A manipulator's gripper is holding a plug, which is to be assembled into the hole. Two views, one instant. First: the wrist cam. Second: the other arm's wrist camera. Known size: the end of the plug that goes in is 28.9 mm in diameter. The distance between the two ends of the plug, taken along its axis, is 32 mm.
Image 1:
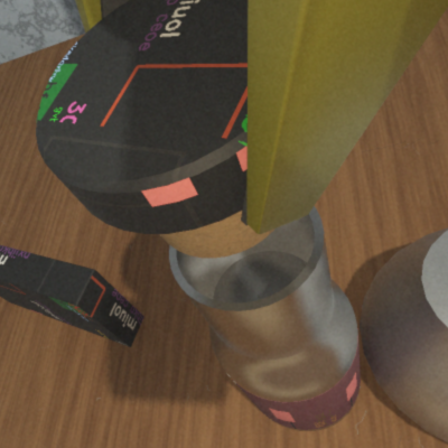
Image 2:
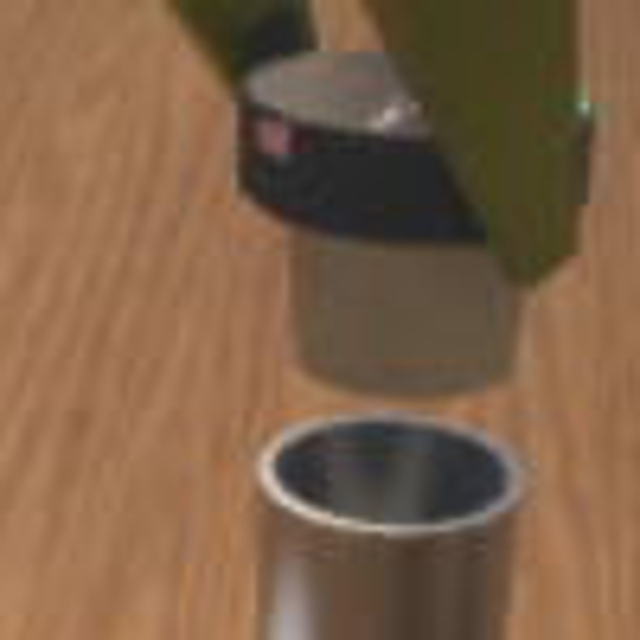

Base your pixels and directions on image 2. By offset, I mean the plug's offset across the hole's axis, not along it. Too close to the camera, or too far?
Too close.
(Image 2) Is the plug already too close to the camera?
Yes
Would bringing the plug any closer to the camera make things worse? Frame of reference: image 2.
Yes
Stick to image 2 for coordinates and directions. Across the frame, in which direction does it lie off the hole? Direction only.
right
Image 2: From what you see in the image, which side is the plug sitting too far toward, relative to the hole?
The right
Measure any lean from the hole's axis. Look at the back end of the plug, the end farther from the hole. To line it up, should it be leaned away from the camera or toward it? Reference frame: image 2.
Toward it
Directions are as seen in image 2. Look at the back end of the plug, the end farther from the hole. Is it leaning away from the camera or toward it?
Away
